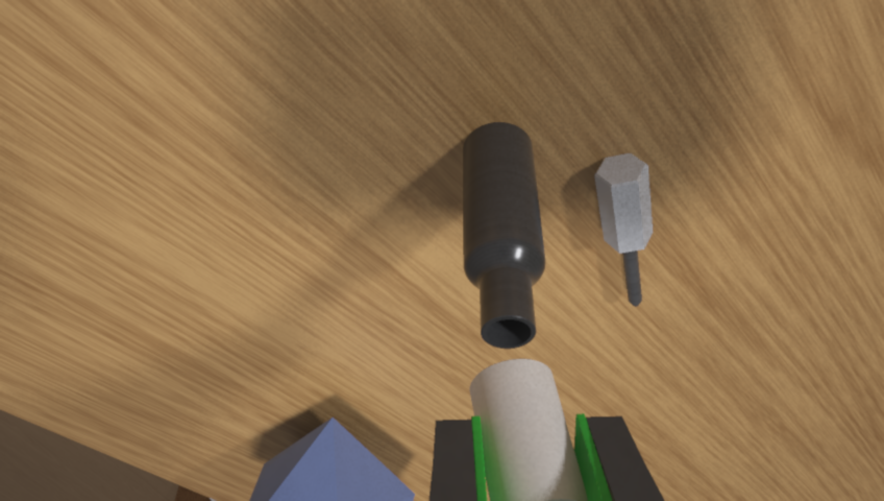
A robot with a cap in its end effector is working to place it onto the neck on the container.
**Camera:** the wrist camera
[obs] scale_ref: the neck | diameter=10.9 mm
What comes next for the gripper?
Swing the cap's rear end 8° to the left, pivoting on its leading end. Move the cap 2.8 mm toward the viewer. Then guide it straight on.
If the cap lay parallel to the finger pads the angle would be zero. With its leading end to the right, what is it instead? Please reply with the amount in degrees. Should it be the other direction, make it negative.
-7
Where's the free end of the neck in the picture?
(508, 333)
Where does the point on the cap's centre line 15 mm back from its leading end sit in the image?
(527, 455)
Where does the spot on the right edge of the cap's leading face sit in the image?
(552, 375)
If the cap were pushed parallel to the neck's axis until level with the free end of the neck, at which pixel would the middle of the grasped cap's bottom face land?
(508, 341)
